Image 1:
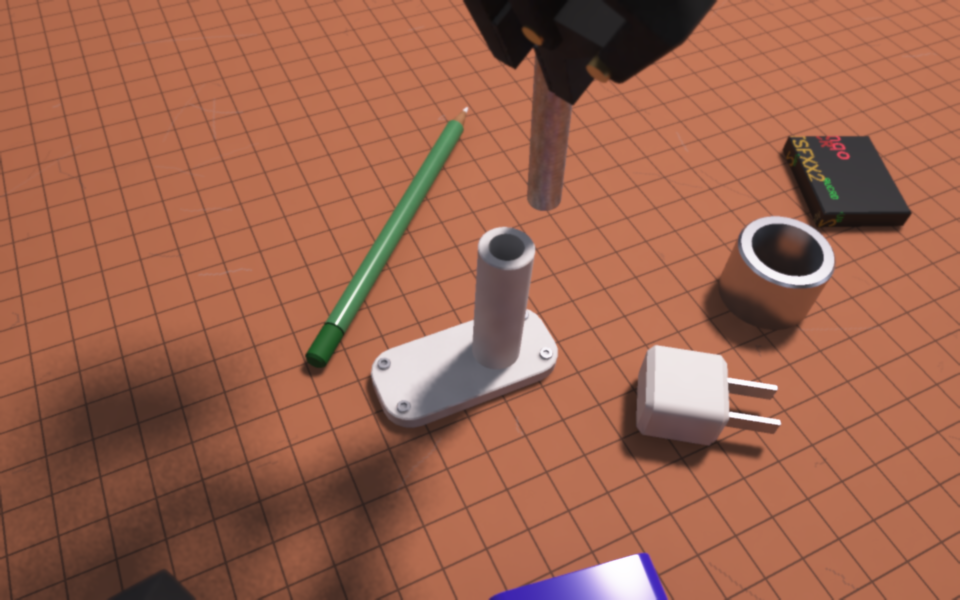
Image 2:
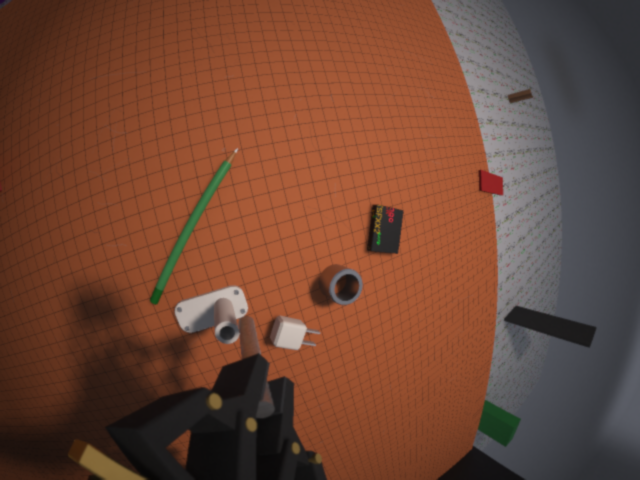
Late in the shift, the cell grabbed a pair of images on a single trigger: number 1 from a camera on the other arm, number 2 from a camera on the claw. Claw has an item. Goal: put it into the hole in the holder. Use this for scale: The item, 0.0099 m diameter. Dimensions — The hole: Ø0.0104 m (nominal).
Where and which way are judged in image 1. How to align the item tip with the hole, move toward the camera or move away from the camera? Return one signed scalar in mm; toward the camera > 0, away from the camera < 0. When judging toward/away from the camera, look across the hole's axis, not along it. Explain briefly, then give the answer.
Image 1: tip at [544, 197], hole at [506, 247]
Image 2: tip at [246, 322], hole at [227, 333]
Let g be the gap along the axis, d the offset away from image 1's camera, and s the offset to the right in image 1
s ≈ 8.8 mm
In image 1 it looks 15.1 mm out along the axis: 0.67 g + 0.74 d - 0.02 s = 15.1
In image 2 it looks -5.0 mm out along the axis: 0.43 g - 0.85 d + 0.31 s = -5.0
Solving: g = 8.2 mm, d = 13.2 mm
Answer: +13.2
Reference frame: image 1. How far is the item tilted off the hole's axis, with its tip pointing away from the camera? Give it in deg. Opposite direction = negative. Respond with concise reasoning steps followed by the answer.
If it were straight, the item would be seen about 46° from end-on
It's seen about 40° from end-on
Its back end leans 46 - 40 = 6° toward the camera, so its tip points away from the camera
Answer: +6
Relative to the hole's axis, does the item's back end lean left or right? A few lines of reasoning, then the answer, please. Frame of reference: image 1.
Tip at [544, 197]
30 mm back along its center line: [550, 121]
If it were straight, that would be at [556, 113]
The difference has a component of 5.2 px left
At about 3.95 px/mm, that's 5.2 / 3.95 = 1.3 mm
Its back end leans asin(1.3 / 30) = 2° that way, so its tip points right
Answer: Left
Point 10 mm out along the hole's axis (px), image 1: [509, 222]
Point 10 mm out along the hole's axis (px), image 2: [228, 339]
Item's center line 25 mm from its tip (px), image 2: [249, 344]
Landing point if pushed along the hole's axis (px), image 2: [244, 317]
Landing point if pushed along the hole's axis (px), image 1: [541, 217]
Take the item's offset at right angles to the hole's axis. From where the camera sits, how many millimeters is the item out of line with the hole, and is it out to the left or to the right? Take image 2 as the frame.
13.6 mm, to the right
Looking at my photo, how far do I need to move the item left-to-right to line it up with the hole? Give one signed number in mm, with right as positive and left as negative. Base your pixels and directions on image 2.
-13.6 mm
